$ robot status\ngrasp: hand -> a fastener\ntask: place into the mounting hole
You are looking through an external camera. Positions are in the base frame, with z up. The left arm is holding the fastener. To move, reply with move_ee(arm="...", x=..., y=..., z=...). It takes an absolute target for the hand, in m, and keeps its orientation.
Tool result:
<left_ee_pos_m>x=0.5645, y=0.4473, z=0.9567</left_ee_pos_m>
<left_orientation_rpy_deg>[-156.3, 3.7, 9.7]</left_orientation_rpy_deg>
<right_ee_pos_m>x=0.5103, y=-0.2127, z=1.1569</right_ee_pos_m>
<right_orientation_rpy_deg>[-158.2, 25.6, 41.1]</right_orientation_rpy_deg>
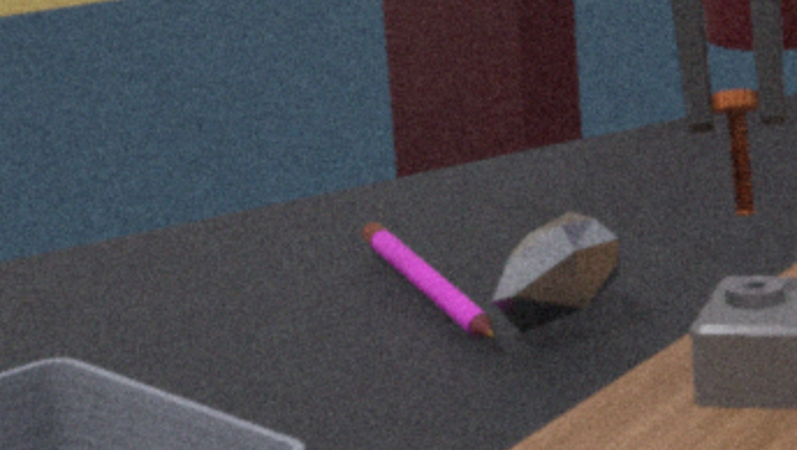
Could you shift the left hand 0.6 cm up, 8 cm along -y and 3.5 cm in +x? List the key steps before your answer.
Now at x=0.5645, y=0.4473, z=0.9567
Move by x=0.0350, y=-0.0800, z=0.0060
x: 0.5645 + 0.0350 = 0.5995
y: 0.4473 - 0.0800 = 0.3673
z: 0.9567 + 0.0060 = 0.9627
Answer: move_ee(arm="left", x=0.5995, y=0.3673, z=0.9627)
